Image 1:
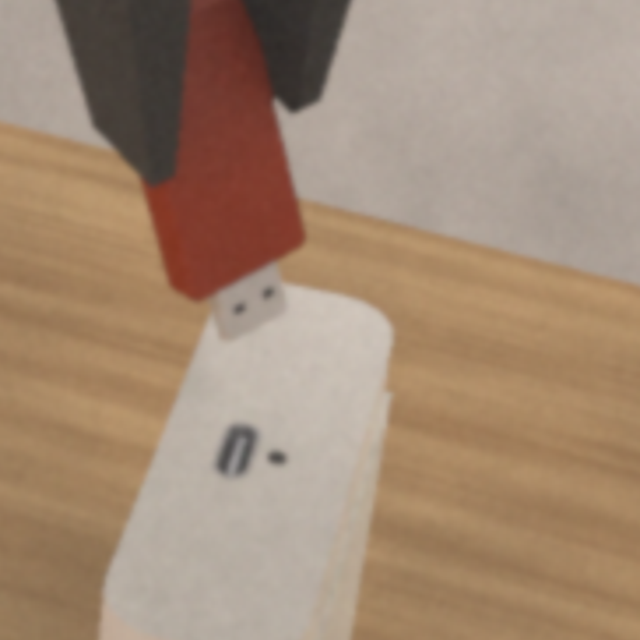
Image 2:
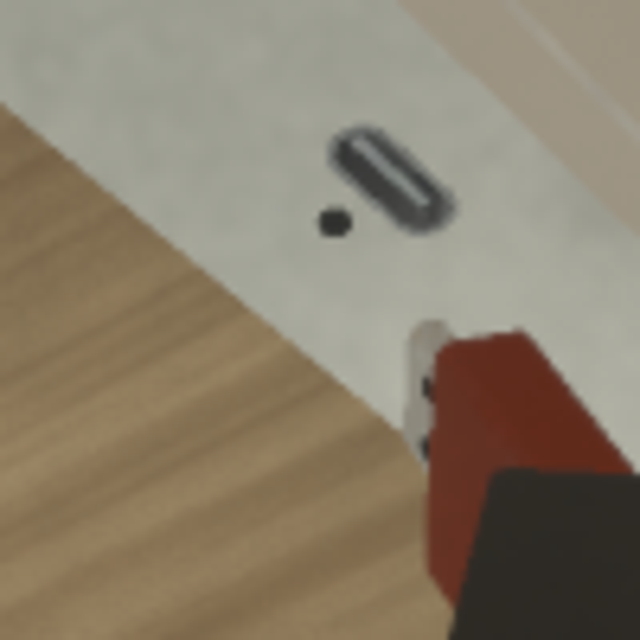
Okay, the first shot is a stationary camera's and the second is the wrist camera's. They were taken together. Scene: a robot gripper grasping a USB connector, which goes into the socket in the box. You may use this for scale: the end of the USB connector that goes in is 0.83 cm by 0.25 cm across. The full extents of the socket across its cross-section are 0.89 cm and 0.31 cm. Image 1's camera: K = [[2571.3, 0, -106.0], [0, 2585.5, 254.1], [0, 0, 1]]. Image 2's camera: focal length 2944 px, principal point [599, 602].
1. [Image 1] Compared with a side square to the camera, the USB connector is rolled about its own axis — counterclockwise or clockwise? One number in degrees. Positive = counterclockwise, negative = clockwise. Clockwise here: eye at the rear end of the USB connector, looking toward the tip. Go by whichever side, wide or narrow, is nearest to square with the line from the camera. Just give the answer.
27
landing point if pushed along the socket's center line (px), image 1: [237, 449]
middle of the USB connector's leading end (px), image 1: [253, 323]
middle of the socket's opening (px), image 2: [392, 181]
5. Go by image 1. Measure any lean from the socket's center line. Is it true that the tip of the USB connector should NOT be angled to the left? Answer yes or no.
no
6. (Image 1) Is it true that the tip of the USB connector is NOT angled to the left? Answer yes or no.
yes
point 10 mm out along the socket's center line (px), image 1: [246, 376]
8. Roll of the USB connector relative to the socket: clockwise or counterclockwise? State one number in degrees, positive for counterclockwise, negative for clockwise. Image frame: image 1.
-43
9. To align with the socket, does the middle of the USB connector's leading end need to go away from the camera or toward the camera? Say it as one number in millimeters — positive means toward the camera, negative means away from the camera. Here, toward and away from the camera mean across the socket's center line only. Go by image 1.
0.2
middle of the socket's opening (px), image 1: [237, 450]
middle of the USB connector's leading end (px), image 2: [425, 382]
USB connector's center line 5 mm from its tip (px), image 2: [459, 430]
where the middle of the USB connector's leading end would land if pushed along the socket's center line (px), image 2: [394, 183]
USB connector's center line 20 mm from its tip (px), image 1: [210, 156]
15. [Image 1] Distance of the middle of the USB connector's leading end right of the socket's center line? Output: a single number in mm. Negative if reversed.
0.1
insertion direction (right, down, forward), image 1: [-0.03, 0.82, 0.57]
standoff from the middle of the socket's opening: 16.7 mm
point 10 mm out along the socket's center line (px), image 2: [410, 297]
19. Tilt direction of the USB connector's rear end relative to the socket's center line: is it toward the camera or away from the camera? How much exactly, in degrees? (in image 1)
3° away
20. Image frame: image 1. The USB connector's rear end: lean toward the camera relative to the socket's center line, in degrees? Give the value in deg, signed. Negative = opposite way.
-3
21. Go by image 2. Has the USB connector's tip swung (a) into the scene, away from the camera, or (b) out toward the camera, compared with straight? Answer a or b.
a
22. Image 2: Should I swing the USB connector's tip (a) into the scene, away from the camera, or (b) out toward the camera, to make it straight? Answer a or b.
b
